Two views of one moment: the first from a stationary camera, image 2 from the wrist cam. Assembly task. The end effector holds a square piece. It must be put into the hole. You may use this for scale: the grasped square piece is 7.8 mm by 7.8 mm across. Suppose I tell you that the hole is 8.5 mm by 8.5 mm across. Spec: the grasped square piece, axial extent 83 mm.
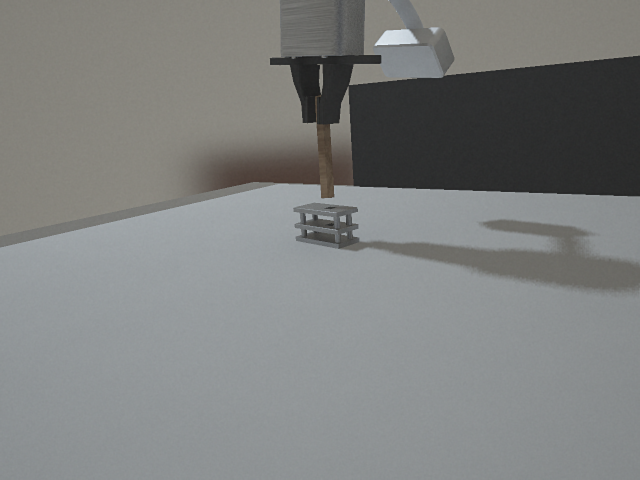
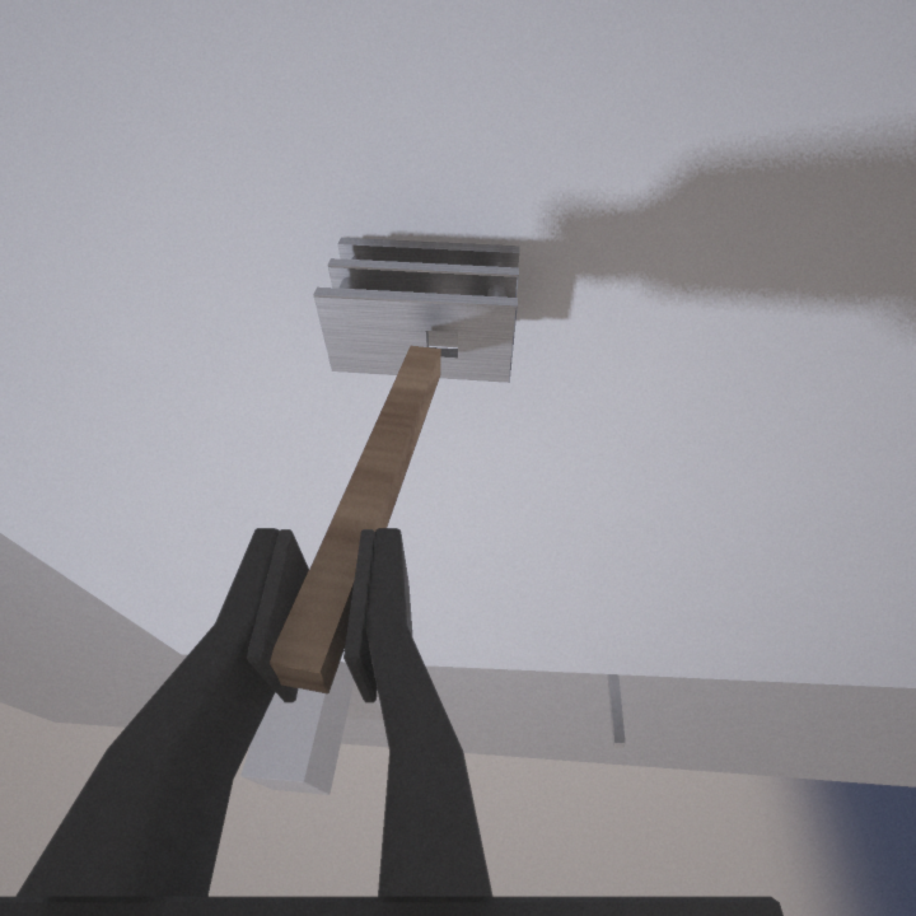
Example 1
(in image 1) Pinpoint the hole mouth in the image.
[330, 207]
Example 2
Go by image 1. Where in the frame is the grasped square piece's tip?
[327, 197]
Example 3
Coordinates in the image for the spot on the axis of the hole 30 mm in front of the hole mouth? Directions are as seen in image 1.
[327, 172]
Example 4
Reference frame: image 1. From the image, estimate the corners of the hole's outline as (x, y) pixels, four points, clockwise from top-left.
[323, 208], [330, 206], [337, 207], [330, 209]
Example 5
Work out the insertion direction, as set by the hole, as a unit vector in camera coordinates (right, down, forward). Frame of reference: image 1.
[0.07, 0.97, 0.24]
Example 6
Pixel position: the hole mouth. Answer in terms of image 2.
[442, 344]
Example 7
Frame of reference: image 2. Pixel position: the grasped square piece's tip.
[426, 359]
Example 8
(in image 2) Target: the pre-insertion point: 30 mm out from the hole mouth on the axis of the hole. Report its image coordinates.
[427, 425]
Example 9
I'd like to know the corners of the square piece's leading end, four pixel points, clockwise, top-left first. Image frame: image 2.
[410, 345], [440, 348], [441, 374], [412, 370]
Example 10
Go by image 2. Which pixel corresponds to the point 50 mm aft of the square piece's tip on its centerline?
[367, 506]
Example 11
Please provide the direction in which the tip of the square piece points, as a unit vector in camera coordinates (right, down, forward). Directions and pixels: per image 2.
[0.18, -0.69, 0.70]
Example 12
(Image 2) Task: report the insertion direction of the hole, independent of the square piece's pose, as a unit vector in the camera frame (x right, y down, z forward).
[0.10, -0.76, 0.64]
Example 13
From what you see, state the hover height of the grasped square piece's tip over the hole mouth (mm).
8 mm
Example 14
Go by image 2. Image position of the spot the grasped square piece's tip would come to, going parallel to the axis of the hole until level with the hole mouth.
[430, 340]
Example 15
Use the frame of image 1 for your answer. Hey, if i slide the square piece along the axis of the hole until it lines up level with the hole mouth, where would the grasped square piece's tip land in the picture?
[328, 207]
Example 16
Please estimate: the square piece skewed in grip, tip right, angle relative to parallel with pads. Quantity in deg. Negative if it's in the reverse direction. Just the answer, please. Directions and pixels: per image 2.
10
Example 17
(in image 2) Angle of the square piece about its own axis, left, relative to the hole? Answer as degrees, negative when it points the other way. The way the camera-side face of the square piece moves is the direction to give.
0
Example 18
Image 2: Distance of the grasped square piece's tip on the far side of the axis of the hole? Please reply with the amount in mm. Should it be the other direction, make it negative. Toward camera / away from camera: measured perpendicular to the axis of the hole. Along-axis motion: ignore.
-1
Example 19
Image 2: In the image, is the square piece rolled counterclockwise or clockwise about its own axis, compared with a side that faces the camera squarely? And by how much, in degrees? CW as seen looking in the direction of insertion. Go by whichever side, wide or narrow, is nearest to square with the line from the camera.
Counterclockwise, 20°
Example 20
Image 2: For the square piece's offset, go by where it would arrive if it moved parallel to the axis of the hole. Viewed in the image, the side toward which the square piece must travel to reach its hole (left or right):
Right
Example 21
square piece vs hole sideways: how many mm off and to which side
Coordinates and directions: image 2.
3 mm, left
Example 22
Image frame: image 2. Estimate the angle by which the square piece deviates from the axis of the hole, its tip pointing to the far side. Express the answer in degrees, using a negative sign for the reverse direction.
4
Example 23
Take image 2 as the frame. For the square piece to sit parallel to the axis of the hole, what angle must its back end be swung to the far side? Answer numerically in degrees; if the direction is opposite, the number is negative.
4
